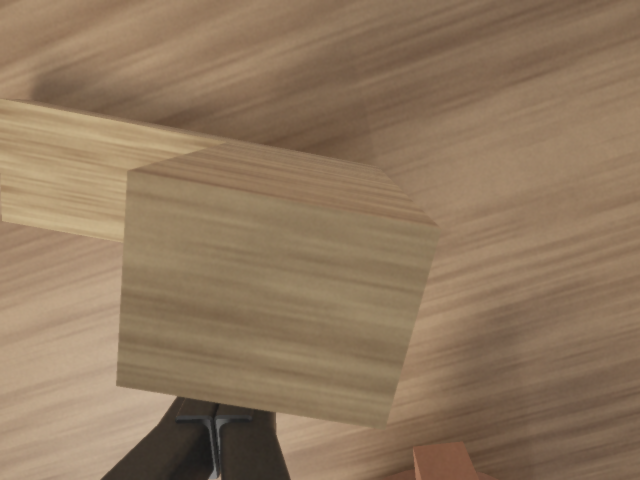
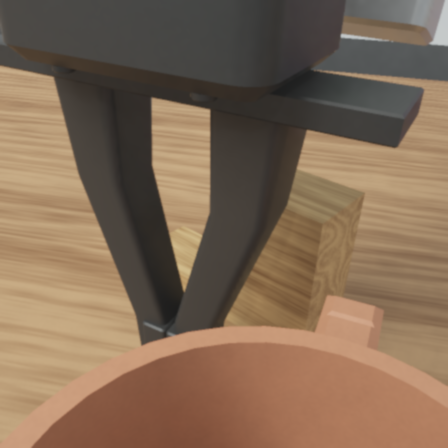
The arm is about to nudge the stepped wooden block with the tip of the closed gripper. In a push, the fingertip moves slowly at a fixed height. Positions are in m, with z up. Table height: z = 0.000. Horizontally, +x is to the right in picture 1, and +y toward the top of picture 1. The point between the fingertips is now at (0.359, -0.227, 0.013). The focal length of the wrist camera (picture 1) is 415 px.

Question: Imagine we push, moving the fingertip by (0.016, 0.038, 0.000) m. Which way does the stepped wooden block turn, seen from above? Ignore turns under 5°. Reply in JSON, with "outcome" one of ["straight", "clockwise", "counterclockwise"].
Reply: {"outcome": "counterclockwise"}

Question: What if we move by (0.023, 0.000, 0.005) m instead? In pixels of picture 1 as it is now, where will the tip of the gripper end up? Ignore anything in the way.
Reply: (324, 411)

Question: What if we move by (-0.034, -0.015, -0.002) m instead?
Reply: (110, 441)
